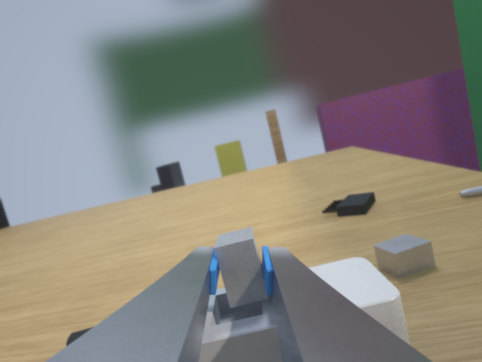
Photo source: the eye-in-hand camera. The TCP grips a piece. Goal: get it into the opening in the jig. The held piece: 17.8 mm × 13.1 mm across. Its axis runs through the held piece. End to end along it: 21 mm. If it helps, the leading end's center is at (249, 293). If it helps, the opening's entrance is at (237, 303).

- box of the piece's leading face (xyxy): [230, 279, 268, 308]
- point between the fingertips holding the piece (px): (241, 256)
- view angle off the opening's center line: 64.5°
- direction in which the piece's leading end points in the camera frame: [0.25, 0.97, 0.07]
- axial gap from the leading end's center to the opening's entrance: 1.6 mm
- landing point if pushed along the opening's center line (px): (250, 297)
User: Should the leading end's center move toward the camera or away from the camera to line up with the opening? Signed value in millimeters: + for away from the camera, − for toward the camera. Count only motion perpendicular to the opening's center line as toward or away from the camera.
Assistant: -2.3
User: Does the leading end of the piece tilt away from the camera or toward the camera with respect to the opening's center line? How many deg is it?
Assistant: toward, 2.4°
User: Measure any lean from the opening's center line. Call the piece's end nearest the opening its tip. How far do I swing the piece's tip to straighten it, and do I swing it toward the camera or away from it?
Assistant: 2.4°, away from the camera
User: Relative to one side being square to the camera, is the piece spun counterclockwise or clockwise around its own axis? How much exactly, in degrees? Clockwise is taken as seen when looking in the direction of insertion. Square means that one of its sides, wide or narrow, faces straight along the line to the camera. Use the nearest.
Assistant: clockwise, 5.4°
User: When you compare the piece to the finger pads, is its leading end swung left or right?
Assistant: right
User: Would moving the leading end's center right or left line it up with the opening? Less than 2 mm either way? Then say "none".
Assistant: left
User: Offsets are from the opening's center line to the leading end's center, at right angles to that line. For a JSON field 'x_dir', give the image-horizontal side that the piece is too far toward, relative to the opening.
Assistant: right
